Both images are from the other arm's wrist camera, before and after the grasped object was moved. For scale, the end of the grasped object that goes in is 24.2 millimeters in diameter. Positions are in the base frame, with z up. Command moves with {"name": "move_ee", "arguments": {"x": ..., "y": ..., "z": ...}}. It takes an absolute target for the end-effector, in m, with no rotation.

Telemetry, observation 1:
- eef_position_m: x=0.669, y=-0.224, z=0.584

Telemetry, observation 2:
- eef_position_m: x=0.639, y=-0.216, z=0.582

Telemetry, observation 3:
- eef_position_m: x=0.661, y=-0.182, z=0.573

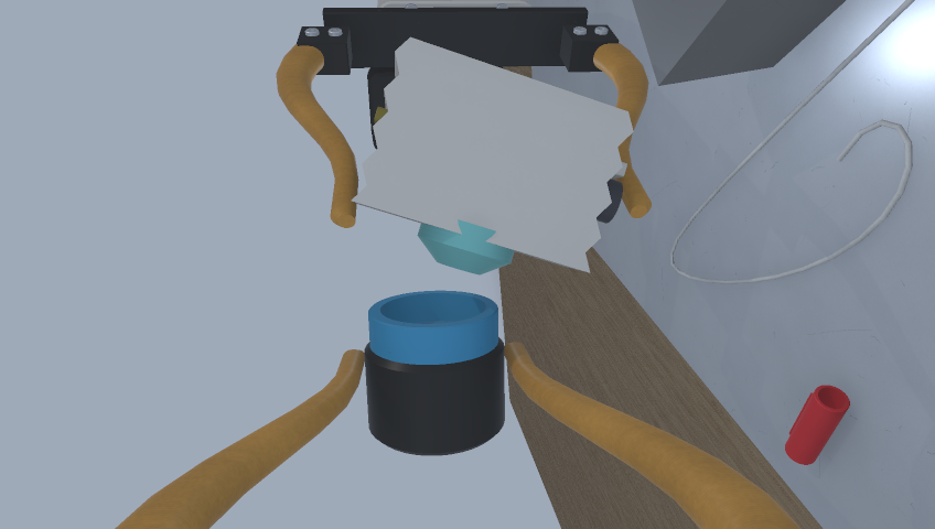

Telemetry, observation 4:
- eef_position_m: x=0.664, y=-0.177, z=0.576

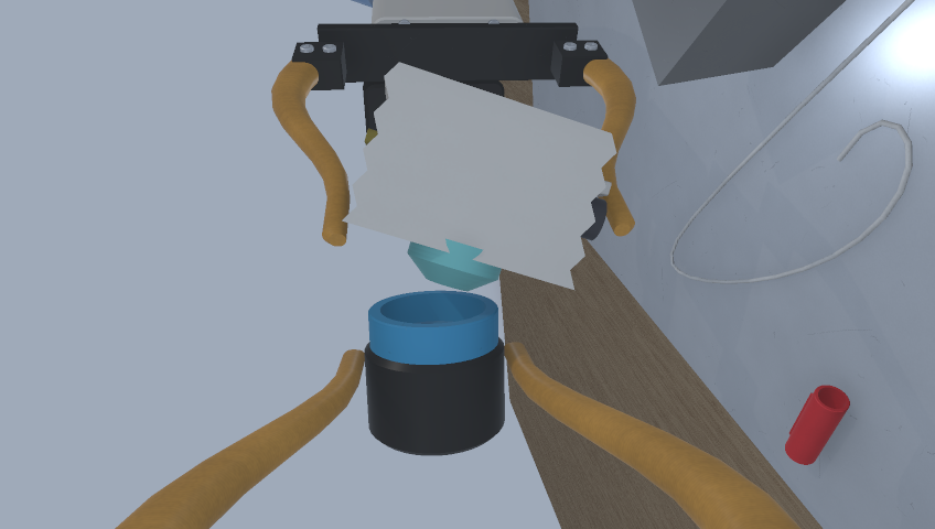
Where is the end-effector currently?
x=0.664, y=-0.177, z=0.576
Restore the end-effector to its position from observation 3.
{"name": "move_ee", "arguments": {"x": 0.661, "y": -0.182, "z": 0.573}}
